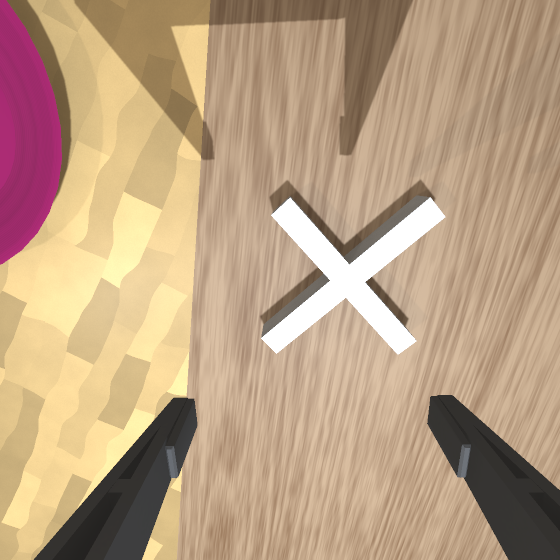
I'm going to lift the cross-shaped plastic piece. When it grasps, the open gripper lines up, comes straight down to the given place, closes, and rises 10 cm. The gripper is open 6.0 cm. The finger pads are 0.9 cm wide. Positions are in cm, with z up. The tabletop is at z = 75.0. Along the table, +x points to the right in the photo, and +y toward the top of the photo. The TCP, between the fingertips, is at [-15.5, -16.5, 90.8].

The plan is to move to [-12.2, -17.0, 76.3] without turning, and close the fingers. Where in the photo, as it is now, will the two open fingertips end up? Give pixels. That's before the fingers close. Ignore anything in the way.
[302, 276] and [391, 274]

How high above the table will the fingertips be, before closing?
1.3 cm

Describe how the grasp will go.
It's held firmly, and lifts cleanly.
